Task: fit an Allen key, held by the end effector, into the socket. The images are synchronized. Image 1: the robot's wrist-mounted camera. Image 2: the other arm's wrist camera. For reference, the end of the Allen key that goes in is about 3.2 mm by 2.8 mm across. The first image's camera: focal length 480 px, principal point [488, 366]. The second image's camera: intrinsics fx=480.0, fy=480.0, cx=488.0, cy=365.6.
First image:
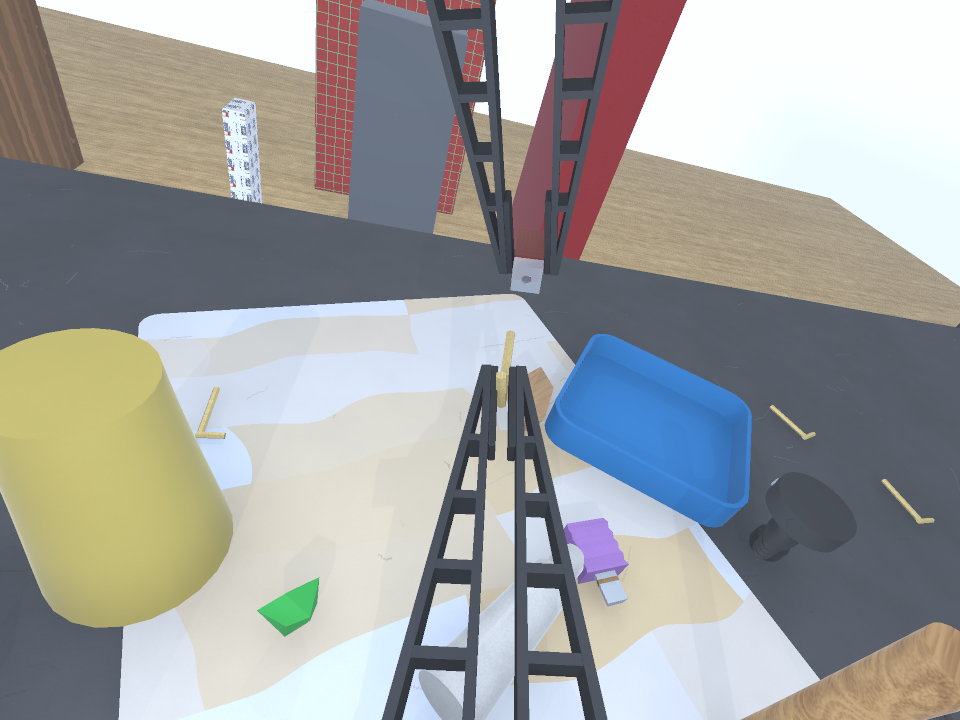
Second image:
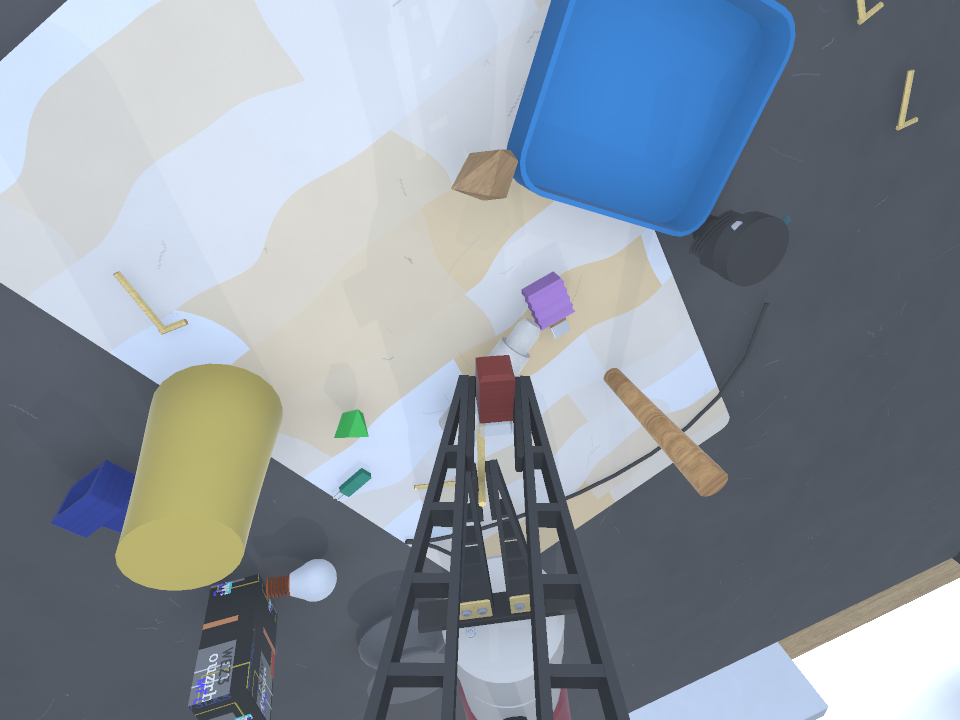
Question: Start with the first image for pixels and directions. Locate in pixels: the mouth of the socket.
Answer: [526, 280]
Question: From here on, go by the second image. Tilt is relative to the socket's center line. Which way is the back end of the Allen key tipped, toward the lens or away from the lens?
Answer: Toward the lens
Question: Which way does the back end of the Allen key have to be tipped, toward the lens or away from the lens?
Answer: Away from the lens
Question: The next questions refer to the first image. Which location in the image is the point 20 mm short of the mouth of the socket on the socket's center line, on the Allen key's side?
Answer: [521, 319]
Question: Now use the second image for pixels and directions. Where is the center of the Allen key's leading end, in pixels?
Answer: [480, 425]
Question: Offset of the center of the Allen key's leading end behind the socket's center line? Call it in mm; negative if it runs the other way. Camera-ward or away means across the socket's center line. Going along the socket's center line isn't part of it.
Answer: 11
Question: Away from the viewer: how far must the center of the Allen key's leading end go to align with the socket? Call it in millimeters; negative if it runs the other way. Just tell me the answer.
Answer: -11
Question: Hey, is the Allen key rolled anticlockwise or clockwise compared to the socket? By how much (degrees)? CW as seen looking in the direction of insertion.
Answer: Hard to tell from this view: somewhere between 14° clockwise and 18° anticlockwise. I'd look again from closer, or from another side.
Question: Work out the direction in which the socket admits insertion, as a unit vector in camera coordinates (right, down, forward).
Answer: [0.01, -0.75, -0.66]
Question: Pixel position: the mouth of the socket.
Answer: [493, 422]
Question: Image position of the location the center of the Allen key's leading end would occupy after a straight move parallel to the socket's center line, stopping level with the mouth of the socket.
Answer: [480, 396]
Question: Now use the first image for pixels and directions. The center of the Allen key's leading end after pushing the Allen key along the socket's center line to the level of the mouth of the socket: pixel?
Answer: [514, 305]
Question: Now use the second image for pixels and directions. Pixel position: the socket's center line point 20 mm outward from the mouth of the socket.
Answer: [492, 462]
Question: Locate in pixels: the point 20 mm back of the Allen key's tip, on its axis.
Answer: [481, 463]
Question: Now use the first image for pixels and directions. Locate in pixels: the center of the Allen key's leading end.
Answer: [510, 333]
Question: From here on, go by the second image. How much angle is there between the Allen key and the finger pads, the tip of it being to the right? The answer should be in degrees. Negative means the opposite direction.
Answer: 5
